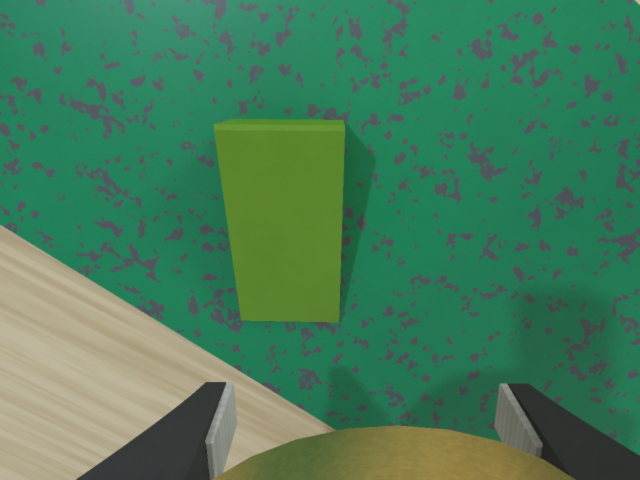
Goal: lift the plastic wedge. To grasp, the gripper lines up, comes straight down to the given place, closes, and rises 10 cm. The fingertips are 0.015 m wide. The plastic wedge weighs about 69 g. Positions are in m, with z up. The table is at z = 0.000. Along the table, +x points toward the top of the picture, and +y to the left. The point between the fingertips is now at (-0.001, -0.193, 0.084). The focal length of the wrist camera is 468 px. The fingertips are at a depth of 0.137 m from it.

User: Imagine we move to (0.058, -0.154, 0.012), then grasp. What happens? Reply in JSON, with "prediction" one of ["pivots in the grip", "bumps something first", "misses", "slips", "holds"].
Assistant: {"prediction": "holds"}

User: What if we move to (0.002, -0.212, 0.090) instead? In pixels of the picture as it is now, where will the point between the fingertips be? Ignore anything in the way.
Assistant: (435, 410)

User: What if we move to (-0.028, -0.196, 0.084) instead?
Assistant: (371, 477)

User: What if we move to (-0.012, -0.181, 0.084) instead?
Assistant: (323, 433)

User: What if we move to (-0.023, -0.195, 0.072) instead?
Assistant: (368, 438)
